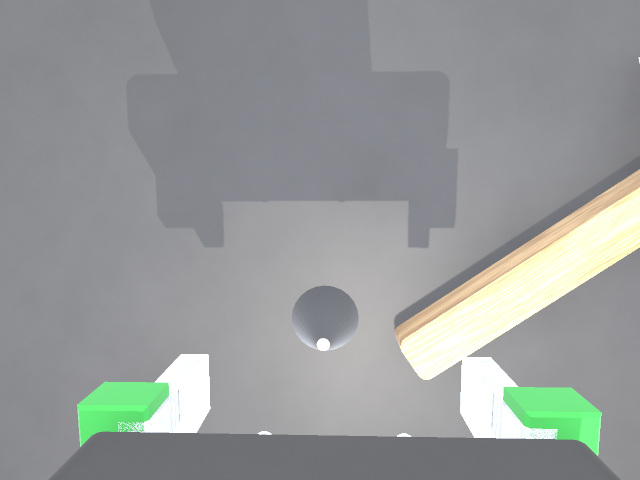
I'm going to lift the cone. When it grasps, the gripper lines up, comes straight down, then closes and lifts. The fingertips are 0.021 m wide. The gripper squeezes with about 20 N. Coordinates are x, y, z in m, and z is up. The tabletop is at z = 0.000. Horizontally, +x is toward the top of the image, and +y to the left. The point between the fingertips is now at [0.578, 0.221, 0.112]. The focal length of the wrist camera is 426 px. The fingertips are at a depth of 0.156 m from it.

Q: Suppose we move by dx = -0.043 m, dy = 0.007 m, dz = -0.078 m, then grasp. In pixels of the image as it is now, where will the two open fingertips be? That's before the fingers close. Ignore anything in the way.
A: [240, 391] and [404, 394]

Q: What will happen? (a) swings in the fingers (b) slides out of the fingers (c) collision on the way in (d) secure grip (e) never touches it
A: e

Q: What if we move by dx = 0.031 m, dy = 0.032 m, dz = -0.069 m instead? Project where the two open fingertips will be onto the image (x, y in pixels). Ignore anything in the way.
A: [185, 265] and [361, 265]

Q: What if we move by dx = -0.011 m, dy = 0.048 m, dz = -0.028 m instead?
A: [121, 376] and [329, 379]
